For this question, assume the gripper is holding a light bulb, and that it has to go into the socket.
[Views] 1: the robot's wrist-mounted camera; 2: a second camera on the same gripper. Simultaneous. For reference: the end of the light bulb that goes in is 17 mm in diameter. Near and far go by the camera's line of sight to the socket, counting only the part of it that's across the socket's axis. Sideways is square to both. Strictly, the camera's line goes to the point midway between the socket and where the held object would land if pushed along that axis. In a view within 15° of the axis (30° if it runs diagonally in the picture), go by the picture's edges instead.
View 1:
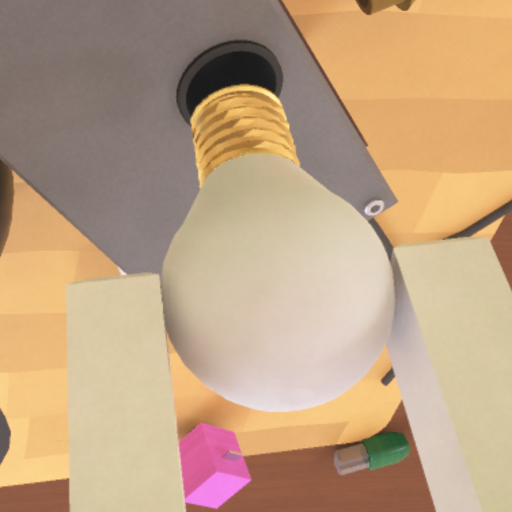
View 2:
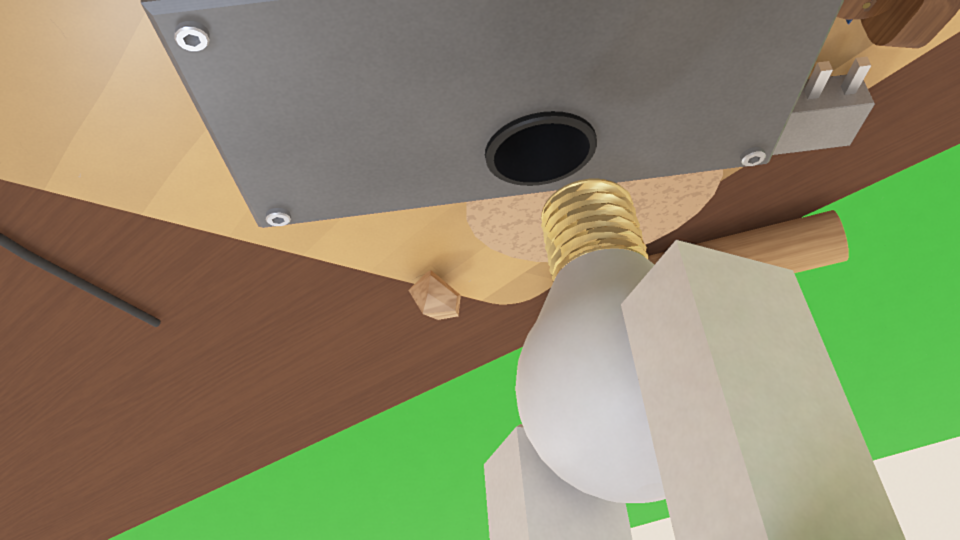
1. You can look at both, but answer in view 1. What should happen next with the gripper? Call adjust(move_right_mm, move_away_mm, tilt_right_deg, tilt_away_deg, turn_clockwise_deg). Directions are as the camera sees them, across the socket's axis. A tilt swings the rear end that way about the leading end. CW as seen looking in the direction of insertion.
adjust(1.4, 5.6, 11, -3, 0)
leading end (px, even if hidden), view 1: (236, 117)
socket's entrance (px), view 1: (231, 92)
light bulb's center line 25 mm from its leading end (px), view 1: (260, 227)
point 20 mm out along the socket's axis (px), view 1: (266, 154)
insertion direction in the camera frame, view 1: [-0.22, -0.63, 0.74]
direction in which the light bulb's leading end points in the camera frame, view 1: [-0.07, -0.74, 0.66]
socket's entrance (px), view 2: (541, 154)
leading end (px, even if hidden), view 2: (585, 209)
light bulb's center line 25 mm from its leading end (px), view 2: (612, 320)
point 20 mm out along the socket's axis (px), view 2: (560, 245)
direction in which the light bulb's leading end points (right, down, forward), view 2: [-0.09, -0.76, 0.64]
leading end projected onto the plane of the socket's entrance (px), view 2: (571, 147)
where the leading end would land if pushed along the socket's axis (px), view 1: (213, 75)
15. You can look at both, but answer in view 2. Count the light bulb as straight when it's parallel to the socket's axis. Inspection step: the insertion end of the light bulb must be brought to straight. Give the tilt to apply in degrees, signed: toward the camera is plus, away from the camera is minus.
12°
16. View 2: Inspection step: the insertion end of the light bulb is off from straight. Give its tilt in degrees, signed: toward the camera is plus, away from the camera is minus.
-12°
